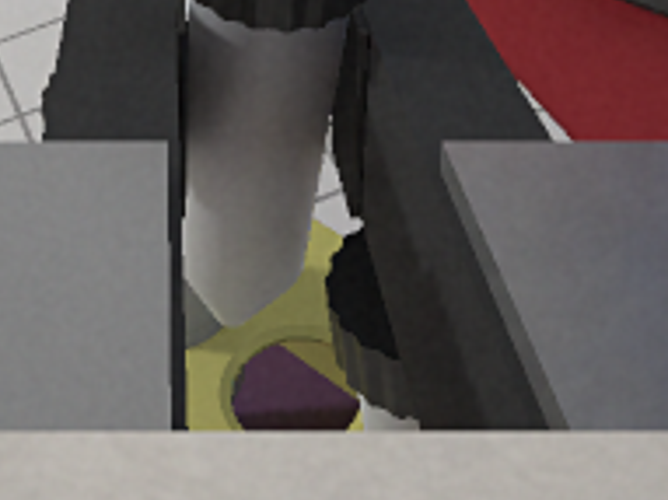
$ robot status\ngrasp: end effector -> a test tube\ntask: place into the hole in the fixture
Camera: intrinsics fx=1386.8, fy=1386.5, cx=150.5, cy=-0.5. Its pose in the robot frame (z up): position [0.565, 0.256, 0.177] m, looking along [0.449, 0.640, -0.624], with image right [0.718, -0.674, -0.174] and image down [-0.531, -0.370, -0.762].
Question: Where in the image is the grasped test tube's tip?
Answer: [231, 314]
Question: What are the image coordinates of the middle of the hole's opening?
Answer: [295, 388]
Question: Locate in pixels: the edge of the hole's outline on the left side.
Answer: [230, 400]
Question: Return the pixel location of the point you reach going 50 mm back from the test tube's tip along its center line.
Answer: [261, 68]
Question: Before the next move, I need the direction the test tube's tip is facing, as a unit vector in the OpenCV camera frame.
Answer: [-0.03, 0.71, 0.70]
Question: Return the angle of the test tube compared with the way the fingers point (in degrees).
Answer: 65 degrees
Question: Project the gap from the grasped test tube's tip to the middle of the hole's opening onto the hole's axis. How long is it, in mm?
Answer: 11.8 mm
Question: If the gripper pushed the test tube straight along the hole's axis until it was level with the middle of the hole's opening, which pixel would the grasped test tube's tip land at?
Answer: [242, 365]
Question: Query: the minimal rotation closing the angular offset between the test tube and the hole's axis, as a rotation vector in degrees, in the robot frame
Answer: [-12, -5, 0]
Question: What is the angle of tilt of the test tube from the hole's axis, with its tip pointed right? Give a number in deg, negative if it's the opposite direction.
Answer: -11
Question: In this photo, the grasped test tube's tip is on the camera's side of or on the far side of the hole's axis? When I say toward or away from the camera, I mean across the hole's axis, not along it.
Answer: Far side
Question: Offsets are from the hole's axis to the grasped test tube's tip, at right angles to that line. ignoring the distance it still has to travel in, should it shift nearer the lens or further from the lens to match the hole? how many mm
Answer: nearer the lens, 5.5 mm
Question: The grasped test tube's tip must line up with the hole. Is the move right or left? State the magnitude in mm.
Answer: Right, 6.6 mm
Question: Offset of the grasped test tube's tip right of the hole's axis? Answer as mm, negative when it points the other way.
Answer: -6.6
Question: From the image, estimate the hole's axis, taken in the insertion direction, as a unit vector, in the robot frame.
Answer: [0.00, 0.00, -1.00]
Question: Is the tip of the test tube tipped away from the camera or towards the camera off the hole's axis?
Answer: Away
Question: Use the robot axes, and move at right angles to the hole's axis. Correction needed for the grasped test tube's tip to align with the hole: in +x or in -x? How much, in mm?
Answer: +x, 2.0 mm
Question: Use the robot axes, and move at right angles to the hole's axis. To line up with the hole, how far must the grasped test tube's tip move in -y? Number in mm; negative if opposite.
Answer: 8.4
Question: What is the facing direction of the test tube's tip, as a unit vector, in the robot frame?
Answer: [-0.08, 0.21, -0.98]
